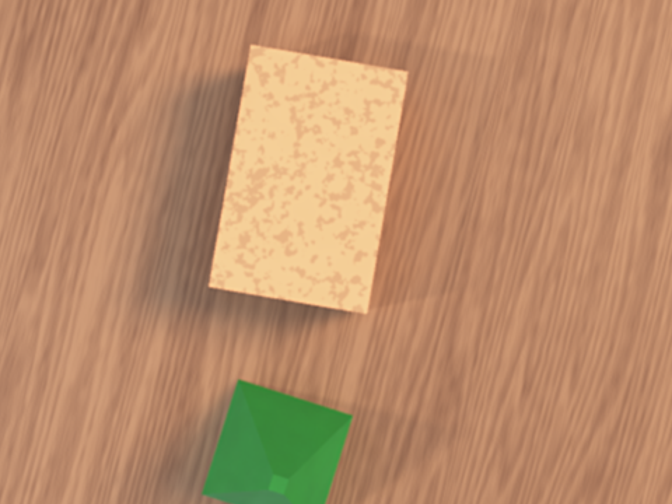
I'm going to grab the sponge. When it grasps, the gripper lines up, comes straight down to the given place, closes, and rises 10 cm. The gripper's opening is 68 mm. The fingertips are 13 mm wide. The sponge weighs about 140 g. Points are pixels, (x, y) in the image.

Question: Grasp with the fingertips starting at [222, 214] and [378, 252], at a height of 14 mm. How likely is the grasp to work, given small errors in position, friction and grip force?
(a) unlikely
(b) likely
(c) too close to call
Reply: c
